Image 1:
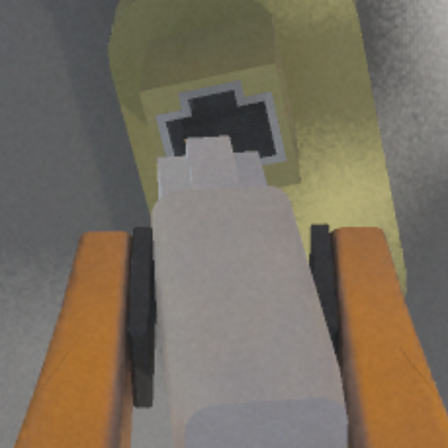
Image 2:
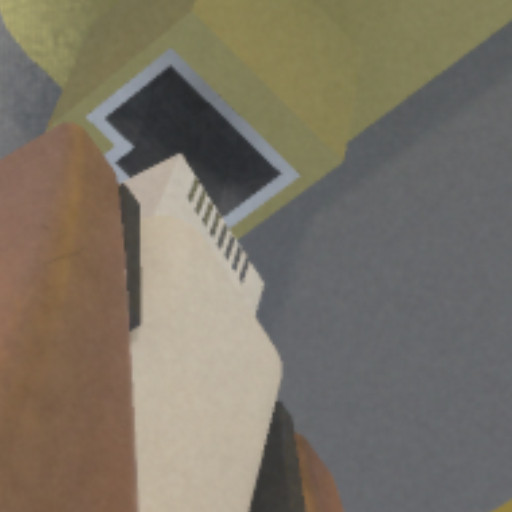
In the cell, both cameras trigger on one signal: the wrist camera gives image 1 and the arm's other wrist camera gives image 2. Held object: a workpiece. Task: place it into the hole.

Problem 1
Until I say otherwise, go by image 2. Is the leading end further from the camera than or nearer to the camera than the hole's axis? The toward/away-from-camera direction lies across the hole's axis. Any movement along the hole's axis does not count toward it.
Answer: Further
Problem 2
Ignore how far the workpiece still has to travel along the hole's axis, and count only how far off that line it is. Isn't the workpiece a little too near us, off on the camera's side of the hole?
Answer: No
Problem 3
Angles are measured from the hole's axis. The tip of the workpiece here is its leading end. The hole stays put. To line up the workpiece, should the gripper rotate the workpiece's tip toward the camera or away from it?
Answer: Rotate the tip 7° toward the camera.
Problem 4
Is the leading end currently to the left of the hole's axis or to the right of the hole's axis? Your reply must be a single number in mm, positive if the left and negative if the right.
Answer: -1.3
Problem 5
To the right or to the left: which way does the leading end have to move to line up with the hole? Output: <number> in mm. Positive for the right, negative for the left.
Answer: -1.3
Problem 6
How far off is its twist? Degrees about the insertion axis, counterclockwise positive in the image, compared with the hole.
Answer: -12
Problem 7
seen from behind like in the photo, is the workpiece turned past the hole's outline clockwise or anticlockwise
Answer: clockwise
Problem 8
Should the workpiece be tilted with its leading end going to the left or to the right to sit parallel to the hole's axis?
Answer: Left
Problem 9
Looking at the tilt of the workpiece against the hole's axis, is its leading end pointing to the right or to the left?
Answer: Right
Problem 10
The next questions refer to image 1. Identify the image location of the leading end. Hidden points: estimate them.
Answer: (207, 178)
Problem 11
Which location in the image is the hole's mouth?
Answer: (221, 138)
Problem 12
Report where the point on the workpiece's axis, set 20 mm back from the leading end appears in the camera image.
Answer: (226, 269)
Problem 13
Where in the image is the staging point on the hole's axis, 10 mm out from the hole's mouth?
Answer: (221, 172)
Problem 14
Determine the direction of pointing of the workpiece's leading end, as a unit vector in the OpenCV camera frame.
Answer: [-0.08, -0.54, 0.84]
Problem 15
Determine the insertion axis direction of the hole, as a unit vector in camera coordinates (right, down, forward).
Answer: [0.03, -0.49, 0.87]
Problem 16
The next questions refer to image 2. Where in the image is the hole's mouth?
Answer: (192, 145)
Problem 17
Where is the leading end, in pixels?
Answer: (184, 236)
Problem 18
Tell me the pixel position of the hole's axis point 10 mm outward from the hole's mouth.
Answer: (171, 215)
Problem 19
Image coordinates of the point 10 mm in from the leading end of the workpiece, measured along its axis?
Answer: (160, 300)
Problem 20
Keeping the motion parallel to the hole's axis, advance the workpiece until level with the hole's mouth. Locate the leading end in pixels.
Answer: (206, 159)
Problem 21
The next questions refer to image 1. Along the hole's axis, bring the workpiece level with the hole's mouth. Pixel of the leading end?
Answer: (209, 140)
